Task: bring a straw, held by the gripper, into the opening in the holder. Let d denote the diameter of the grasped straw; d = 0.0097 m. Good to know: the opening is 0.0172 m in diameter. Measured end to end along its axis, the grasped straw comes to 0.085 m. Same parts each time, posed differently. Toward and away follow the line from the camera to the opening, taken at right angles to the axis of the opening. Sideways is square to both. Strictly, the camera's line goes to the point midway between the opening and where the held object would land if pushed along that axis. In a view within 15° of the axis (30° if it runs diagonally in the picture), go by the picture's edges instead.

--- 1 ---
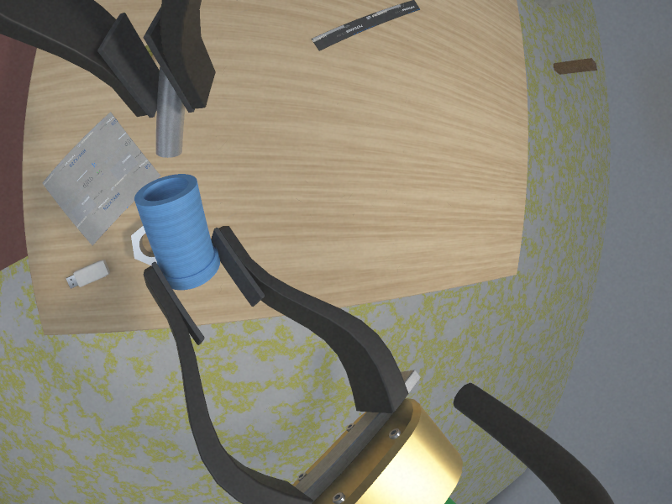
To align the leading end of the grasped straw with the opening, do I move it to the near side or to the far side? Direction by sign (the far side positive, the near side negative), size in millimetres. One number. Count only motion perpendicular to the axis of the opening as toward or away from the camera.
-5.5
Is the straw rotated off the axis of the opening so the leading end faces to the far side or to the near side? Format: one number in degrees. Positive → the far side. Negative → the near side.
9
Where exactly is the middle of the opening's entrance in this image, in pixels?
(165, 188)
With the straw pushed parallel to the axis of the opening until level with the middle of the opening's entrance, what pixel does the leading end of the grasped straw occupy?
(175, 179)

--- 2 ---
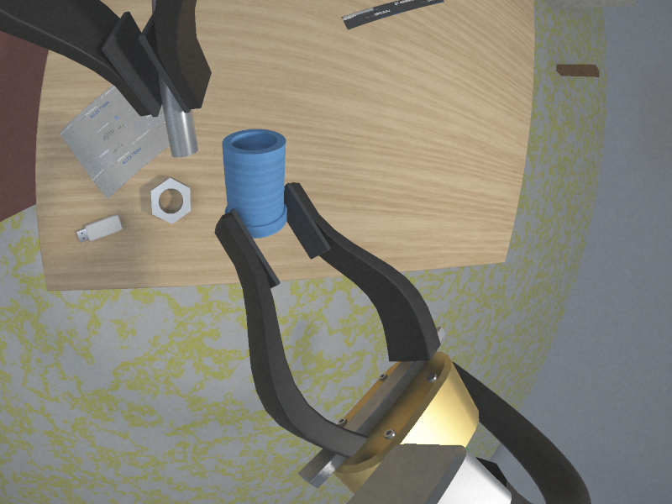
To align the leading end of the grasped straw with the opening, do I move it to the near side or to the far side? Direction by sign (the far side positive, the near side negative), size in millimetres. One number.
5.0
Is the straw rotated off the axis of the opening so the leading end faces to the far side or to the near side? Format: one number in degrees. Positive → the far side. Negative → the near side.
-5
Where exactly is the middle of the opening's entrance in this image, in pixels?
(254, 140)
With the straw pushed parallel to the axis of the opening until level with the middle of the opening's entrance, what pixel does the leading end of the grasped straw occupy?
(185, 153)

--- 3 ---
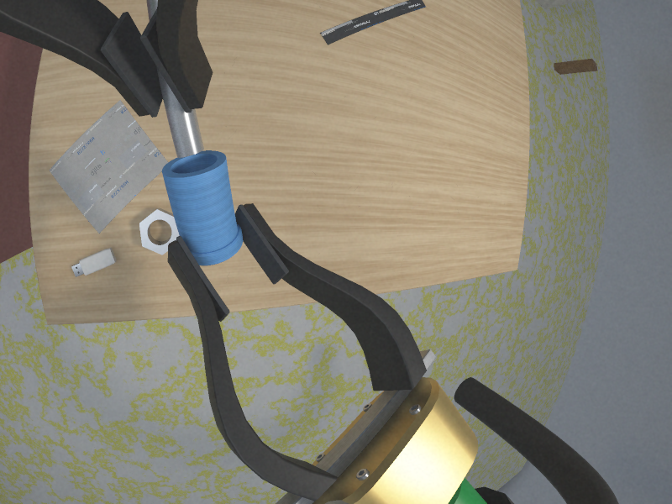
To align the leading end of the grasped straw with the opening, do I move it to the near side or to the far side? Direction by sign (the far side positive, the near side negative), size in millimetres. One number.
2.7
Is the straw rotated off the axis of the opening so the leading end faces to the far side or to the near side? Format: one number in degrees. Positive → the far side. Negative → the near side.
-7
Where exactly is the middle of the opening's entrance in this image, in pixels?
(193, 162)
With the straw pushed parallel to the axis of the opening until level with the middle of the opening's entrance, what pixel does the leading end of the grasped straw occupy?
(193, 165)

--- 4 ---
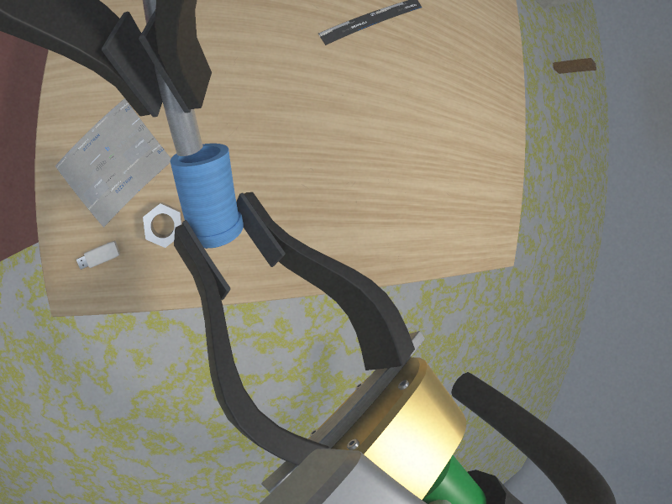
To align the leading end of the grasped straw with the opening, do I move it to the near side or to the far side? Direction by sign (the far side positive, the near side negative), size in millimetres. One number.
10.7
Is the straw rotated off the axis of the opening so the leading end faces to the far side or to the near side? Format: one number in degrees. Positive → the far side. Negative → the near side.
5
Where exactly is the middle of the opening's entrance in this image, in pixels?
(199, 153)
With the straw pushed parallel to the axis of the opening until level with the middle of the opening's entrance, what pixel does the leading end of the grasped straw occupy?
(192, 165)

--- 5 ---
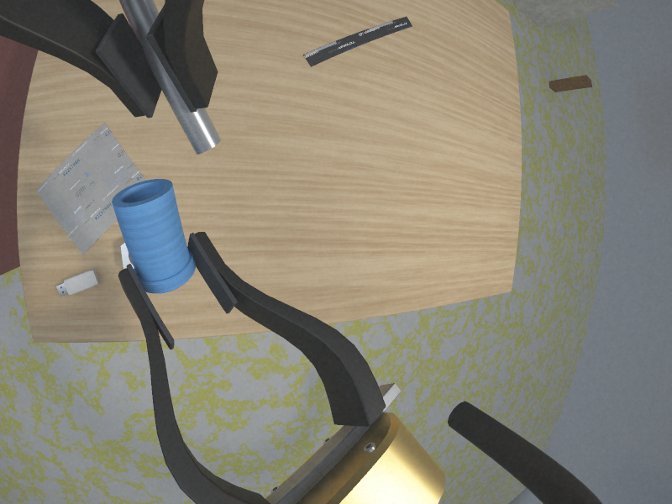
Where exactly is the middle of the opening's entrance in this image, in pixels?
(141, 191)
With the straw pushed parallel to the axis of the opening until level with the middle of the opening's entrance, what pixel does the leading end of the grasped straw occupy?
(213, 179)

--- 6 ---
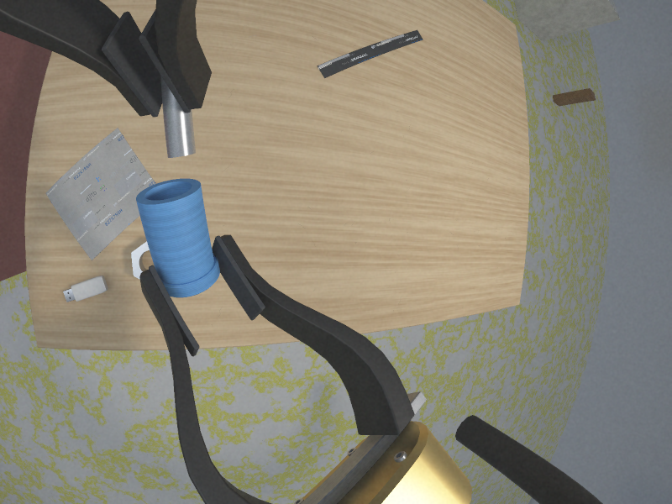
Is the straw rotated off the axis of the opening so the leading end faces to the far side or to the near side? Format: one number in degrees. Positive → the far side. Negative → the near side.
-7
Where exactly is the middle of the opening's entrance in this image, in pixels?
(168, 190)
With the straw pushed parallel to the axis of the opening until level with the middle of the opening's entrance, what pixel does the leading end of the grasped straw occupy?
(186, 187)

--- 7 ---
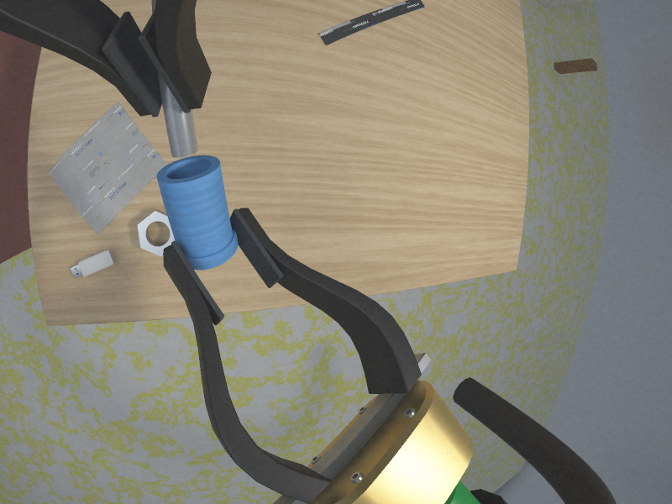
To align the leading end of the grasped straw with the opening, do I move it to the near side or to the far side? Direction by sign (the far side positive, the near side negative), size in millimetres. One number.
0.0
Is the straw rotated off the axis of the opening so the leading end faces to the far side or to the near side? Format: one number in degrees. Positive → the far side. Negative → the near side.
0
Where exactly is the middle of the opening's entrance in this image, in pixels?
(188, 168)
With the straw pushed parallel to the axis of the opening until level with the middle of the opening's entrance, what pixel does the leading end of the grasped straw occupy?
(188, 168)

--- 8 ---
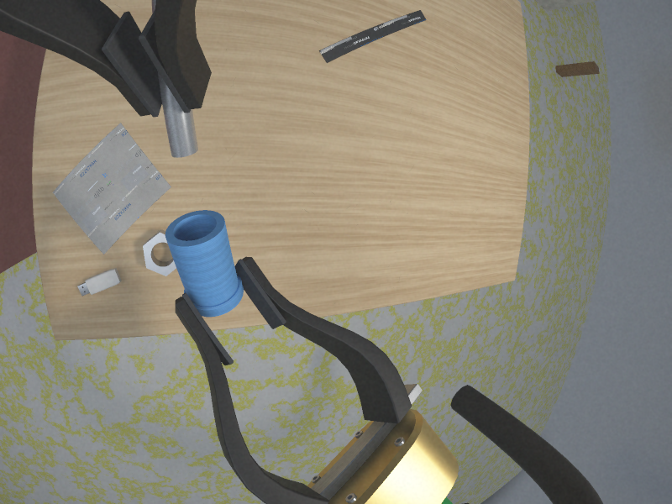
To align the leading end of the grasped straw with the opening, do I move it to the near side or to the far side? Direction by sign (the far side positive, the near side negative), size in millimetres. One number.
-4.8
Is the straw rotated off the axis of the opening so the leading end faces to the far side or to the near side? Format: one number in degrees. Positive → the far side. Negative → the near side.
0
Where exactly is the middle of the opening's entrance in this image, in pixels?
(194, 226)
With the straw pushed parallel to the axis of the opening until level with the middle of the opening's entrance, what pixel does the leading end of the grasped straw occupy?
(199, 218)
